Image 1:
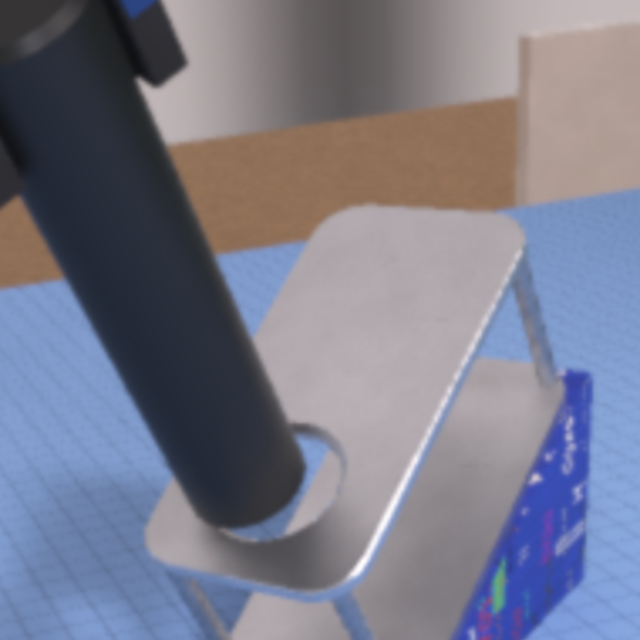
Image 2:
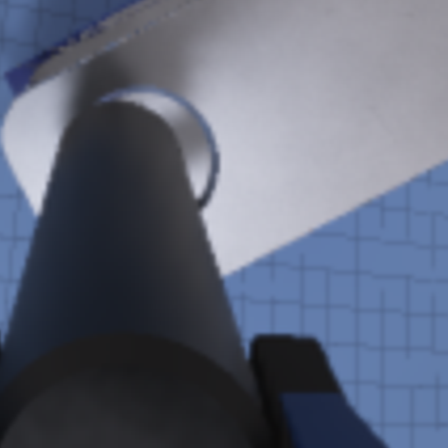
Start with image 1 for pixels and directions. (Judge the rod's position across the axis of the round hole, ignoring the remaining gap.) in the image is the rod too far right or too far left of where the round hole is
too far left
